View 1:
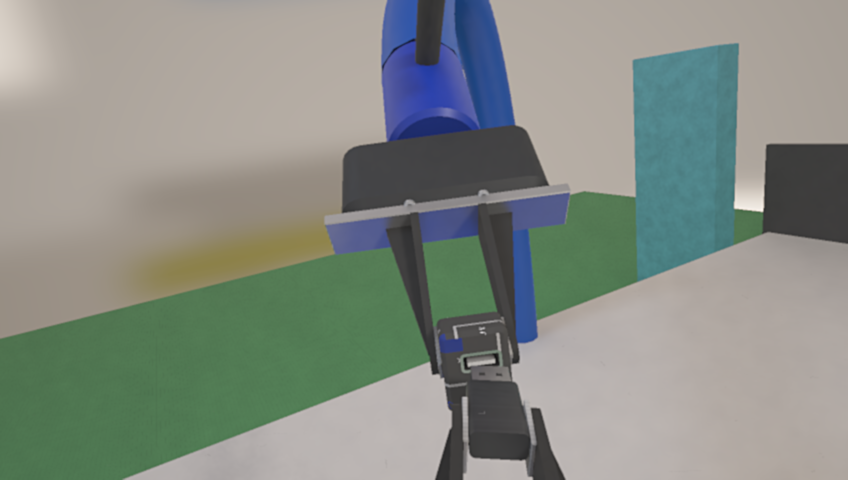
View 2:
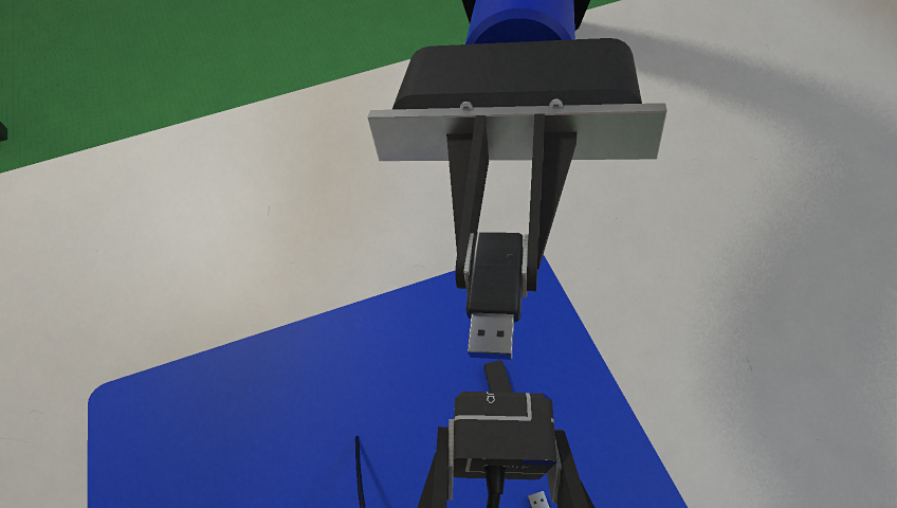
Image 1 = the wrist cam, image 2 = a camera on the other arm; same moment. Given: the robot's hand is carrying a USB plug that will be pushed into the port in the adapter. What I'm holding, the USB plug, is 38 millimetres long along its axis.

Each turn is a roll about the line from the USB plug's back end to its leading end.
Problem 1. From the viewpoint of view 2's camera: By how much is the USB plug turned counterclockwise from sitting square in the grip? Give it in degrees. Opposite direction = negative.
0.0
